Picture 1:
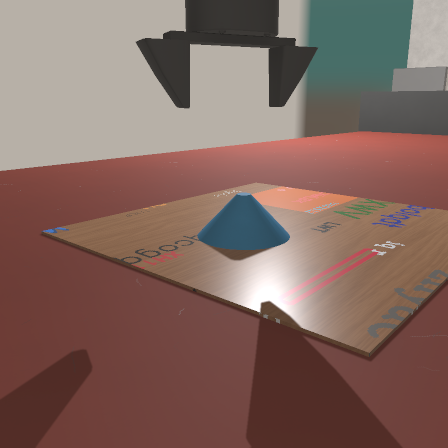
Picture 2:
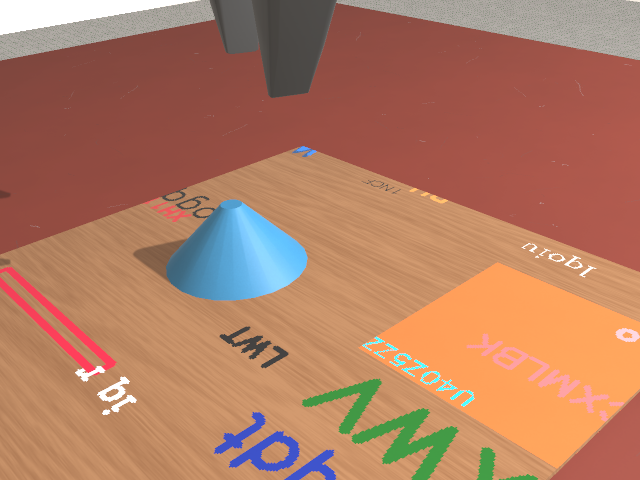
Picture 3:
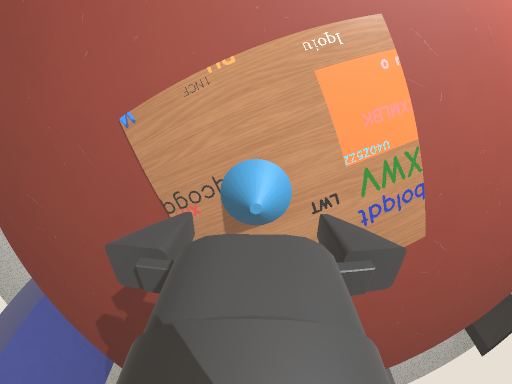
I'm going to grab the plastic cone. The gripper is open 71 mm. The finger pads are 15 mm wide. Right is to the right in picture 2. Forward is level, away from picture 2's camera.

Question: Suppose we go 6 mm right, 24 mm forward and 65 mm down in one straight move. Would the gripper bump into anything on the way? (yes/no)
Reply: no
